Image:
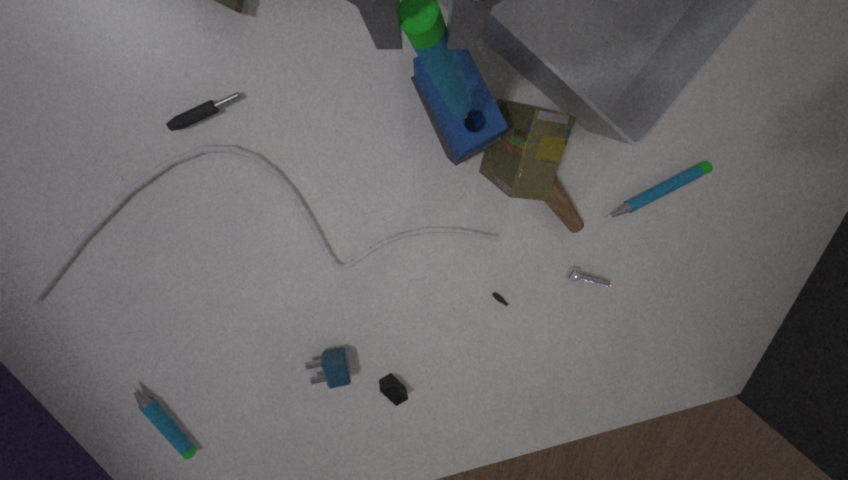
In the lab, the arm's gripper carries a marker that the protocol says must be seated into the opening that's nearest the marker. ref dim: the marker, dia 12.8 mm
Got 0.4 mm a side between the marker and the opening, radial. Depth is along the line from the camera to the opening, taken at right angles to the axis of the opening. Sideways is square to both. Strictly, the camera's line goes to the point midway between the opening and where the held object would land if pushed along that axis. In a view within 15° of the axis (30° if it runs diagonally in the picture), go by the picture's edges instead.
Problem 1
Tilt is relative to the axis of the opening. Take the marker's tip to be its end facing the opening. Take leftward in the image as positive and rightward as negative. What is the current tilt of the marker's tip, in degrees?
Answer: -13°
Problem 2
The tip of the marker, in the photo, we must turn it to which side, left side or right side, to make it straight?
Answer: left
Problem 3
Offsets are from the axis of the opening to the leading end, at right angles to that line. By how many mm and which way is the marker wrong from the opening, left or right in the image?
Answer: 6.2 mm left
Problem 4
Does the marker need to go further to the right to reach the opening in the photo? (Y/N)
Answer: Y
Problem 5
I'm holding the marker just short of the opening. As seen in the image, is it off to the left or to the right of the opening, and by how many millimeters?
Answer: To the left, 6.2 mm
